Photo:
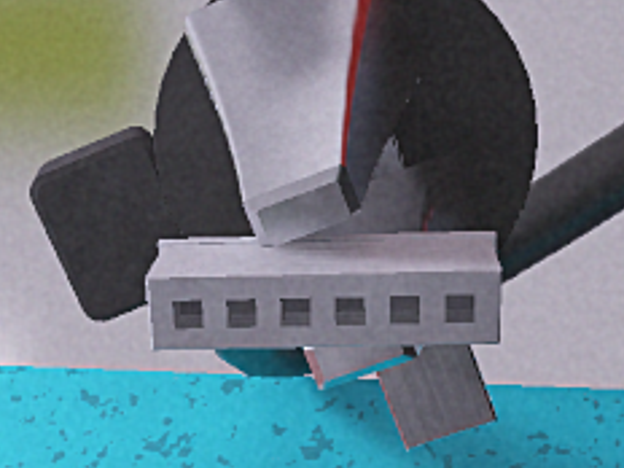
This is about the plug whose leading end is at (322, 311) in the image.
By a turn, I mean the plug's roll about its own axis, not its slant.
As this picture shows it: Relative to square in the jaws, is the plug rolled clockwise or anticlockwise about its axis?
Clockwise

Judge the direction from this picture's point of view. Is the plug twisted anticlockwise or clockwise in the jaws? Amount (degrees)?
Clockwise, 19 degrees
